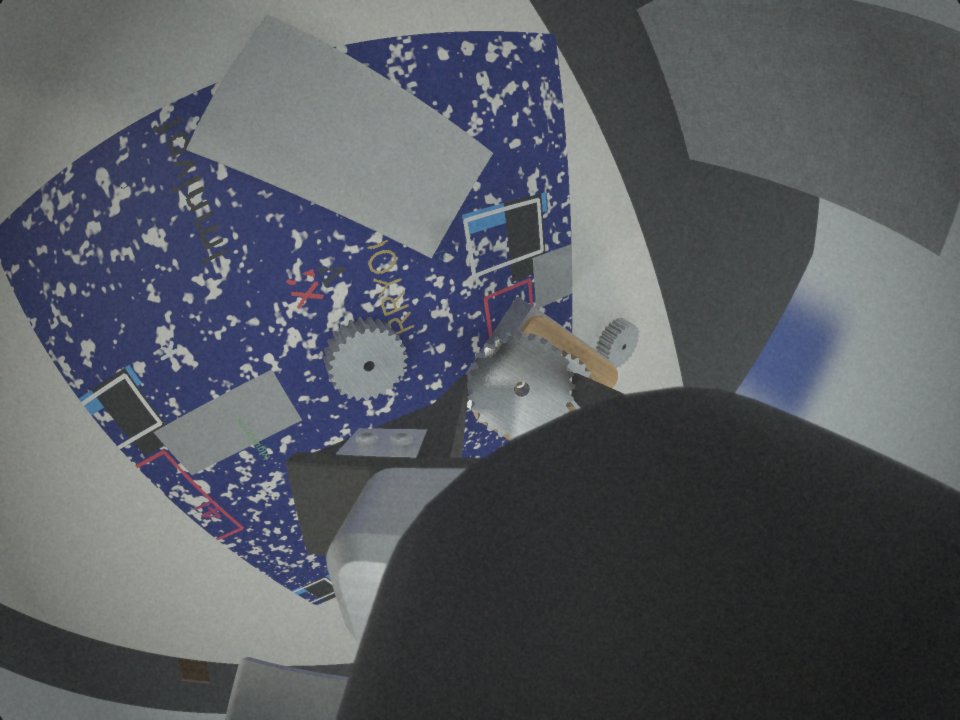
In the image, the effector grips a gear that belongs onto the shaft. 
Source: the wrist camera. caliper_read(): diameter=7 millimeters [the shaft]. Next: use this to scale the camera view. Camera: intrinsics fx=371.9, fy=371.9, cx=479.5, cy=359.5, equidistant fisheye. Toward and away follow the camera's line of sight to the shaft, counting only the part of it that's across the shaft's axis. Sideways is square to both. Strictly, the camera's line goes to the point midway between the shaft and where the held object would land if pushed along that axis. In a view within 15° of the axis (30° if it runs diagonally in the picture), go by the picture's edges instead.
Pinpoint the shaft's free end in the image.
(570, 412)

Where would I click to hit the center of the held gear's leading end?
(518, 381)

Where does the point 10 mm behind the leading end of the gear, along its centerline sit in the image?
(520, 385)

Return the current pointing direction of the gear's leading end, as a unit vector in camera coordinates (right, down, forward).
[0.00, -0.16, 0.99]

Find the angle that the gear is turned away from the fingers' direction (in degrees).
0.0

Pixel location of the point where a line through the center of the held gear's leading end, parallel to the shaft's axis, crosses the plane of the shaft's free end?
(517, 380)

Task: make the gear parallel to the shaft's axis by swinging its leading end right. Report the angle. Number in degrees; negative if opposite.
1.8

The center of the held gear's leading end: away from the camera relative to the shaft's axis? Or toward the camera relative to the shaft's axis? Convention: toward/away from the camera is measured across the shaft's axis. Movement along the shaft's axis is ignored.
Toward

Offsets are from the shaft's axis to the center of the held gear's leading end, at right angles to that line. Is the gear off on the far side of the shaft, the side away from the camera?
No

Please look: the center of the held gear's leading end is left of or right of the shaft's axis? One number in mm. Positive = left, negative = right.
16.6

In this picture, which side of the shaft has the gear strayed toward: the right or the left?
It has strayed toward the left.

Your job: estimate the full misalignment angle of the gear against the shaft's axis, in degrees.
1.8
